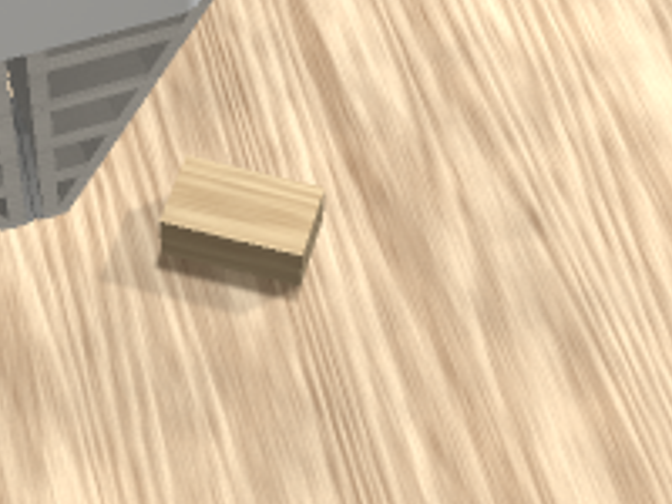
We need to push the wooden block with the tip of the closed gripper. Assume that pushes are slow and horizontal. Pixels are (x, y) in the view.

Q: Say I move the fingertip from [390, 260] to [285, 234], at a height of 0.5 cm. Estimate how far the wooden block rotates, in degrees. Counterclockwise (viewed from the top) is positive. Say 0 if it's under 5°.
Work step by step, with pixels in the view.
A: In the view, it goes mostly left.
The center of mass is at [242, 220]. Projected to the push's height, it's at [242, 225].
The push's line passes through the center of mass.
Pushing left, through the center of mass, slides it with almost no turn.
Answer: 0
